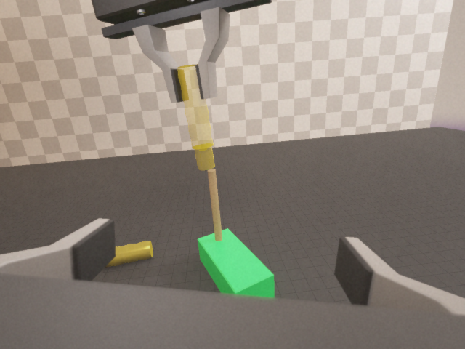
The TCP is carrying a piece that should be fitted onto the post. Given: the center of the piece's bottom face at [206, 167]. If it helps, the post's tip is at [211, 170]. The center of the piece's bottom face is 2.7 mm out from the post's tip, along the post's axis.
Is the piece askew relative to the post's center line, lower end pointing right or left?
right
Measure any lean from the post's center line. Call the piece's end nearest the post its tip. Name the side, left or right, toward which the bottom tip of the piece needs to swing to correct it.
left
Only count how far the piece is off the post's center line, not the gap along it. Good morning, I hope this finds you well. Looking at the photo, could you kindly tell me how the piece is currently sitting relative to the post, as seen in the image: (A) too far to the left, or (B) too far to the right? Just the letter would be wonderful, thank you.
A
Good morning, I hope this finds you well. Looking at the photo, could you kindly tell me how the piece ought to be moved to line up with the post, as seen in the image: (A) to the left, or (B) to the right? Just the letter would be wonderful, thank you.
B
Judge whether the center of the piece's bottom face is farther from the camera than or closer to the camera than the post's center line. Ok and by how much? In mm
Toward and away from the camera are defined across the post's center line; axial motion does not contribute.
Can't tell exactly from this view: somewhere between 10.0 mm closer and 2.0 mm farther. A closer look or another angle would help.
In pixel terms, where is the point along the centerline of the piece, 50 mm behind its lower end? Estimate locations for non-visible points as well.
[195, 103]
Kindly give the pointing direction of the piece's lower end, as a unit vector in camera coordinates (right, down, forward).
[0.13, 0.93, 0.34]
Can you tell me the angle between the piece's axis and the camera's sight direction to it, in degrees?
72°
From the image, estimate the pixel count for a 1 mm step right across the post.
1.2
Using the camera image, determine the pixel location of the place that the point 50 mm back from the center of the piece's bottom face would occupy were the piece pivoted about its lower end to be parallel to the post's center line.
[199, 102]
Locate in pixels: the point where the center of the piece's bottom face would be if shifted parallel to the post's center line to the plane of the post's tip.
[206, 170]
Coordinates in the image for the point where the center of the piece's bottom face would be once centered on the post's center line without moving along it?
[211, 167]
